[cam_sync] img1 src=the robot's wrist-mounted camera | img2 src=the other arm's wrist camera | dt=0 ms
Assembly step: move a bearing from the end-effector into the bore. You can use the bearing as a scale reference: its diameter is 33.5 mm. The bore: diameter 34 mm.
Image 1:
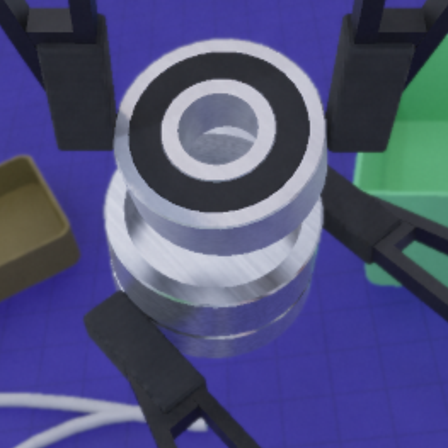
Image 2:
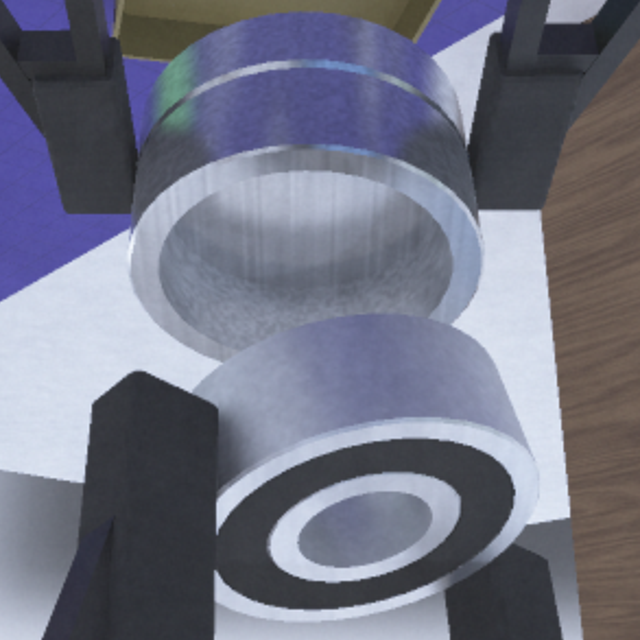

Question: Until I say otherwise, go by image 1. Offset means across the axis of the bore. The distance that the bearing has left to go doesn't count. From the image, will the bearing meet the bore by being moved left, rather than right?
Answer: Yes
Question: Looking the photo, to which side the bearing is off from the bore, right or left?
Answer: Right
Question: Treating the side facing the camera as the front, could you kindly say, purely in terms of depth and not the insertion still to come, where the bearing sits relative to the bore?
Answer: In front of it
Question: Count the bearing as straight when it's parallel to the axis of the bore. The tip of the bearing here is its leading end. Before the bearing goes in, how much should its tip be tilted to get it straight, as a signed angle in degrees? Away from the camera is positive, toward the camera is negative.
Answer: -9°
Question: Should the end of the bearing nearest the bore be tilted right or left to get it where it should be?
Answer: left
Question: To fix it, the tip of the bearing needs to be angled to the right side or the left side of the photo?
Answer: It needs to be angled to the left side.
